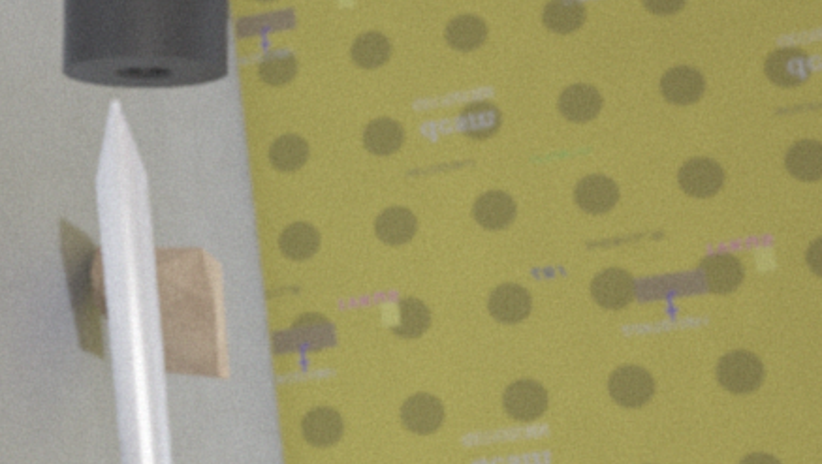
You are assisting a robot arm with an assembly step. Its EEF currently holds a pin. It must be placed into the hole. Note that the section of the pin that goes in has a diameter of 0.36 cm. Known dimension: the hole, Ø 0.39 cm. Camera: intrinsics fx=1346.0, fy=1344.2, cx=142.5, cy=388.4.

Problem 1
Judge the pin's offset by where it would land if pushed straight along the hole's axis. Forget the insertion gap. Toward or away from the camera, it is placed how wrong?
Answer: Too much toward the camera
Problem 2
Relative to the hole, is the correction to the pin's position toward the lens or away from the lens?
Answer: Away from the lens
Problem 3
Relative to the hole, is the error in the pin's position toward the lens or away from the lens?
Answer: Toward the lens
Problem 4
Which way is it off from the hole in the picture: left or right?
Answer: Left
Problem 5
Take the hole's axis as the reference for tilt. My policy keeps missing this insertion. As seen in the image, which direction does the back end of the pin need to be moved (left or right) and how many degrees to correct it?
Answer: Left, 5.4 degrees
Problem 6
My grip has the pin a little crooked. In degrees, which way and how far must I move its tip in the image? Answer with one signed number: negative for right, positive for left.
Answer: -5.4°
